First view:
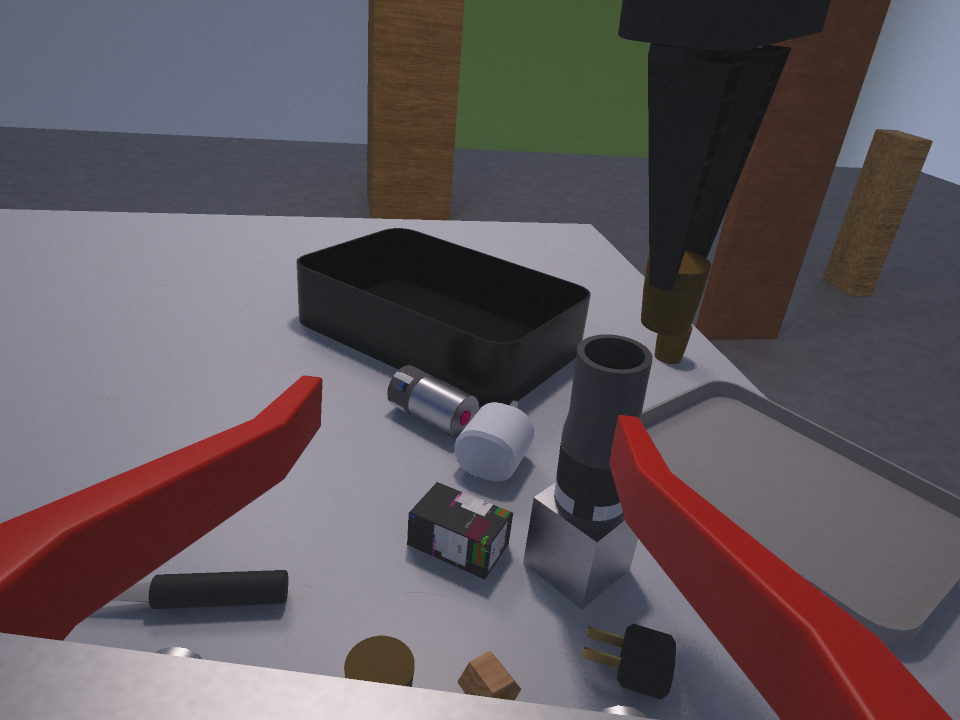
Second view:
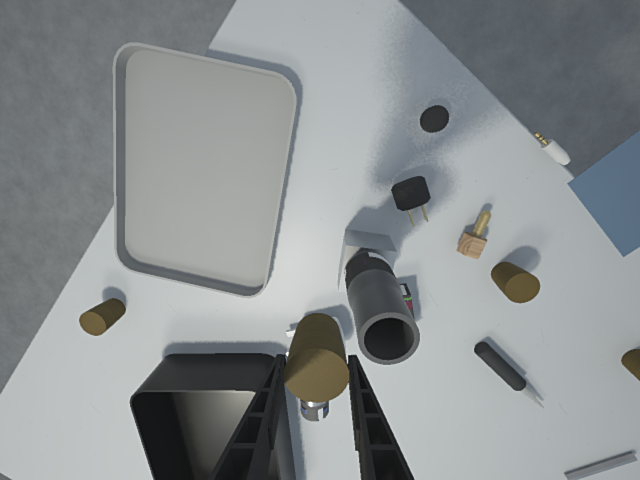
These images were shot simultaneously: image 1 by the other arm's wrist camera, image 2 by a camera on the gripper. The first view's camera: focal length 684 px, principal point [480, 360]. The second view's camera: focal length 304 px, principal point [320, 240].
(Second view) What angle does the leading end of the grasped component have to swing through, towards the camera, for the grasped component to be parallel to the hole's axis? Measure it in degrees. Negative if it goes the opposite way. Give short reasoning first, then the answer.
Leading end at [317, 332]
30 mm back along its center line: [316, 370]
If it were straight, that would be at [316, 371]
The difference has a component of 0.9 px nearer to the camera
At about 1.79 px/mm, that's 0.9 / 1.79 = 0.5 mm
Its back end leans asin(0.5 / 30) = 1° that way, so its leading end points further from the camera
=> 1

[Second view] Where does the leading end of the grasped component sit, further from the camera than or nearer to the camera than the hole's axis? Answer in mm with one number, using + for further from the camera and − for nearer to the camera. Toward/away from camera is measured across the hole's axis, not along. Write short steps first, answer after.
The second view: leading end at [317, 332], hole at [388, 339]
The first view: leading end at [665, 323], hole at [614, 353]
Let g be the gap along the axis, d the offset away from the second view's camera, and s the offset to the right in the second view
s ≈ -38.7 mm
In the second view it looks -13.6 mm out along the axis: 0.61 g + 0.78 d + 0.14 s = -13.6
In the first view it looks 18.7 mm out along the axis: 0.86 g + 0.14 d - 0.48 s = 18.7
Solving: g = 2.1 mm, d = -12.1 mm
=> -12.1

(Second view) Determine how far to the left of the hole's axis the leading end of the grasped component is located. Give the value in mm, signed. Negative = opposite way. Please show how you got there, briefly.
Leading end at [317, 332], hole at [388, 339]
Gap along the axis ≈ 1.9 mm
Pushed straight in, it lands at [317, 330]
Its miss has a component of 68.9 px to the left
Scale that way ≈ 1.78 px/mm
Offset = 68.9 / 1.78 = 38.7 mm
=> 38.7
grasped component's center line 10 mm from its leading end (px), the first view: [669, 305]
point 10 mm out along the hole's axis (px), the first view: [617, 334]
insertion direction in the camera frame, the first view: [-0.04, 0.85, 0.53]
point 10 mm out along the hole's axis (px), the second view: [392, 351]
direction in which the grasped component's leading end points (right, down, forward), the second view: [0.01, -0.29, 0.96]
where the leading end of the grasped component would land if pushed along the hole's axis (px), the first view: [664, 326]
